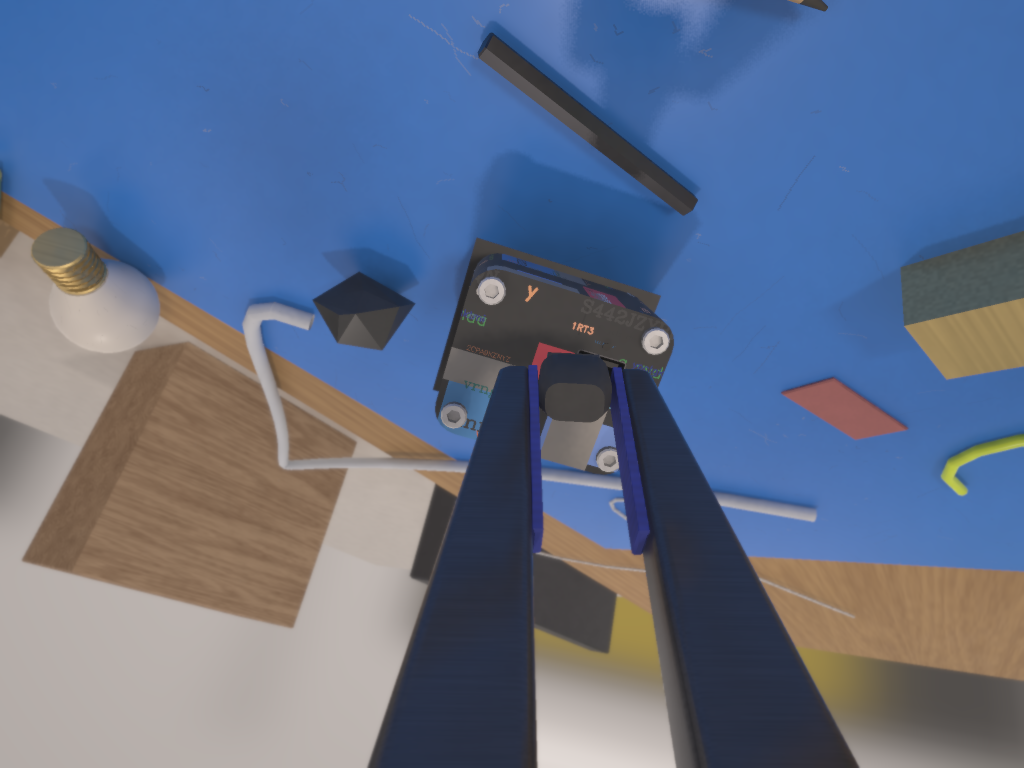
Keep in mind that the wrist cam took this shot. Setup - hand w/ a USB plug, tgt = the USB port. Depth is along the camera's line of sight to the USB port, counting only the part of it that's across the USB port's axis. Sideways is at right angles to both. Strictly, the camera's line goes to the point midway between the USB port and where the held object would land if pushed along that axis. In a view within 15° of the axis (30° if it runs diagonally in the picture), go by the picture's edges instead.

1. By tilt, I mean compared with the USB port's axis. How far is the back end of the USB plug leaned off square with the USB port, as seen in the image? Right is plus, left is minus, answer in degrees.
-4°

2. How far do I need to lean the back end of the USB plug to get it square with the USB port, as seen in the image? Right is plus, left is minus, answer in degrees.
4°

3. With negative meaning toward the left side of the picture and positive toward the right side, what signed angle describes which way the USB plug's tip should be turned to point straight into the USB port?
-4°

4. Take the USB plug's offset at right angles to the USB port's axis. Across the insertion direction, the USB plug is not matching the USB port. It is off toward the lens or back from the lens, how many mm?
Toward the lens, 8.5 mm.

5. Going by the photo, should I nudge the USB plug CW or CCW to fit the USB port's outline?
Nudge it 16° CW.

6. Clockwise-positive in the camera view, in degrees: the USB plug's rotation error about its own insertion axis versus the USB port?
-16°

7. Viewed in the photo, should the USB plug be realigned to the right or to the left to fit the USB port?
Right

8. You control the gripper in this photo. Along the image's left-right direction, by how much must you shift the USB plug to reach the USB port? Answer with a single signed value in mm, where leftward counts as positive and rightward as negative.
-5.5 mm

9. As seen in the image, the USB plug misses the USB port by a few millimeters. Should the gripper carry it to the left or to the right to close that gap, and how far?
To the right, 5.5 mm

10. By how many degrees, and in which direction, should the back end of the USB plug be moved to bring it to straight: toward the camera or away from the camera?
4°, away from the camera

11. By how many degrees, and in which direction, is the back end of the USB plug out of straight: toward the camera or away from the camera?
4°, toward the camera

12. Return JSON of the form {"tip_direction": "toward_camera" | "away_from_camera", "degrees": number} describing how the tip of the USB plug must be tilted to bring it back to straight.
{"tip_direction": "toward_camera", "degrees": 4}
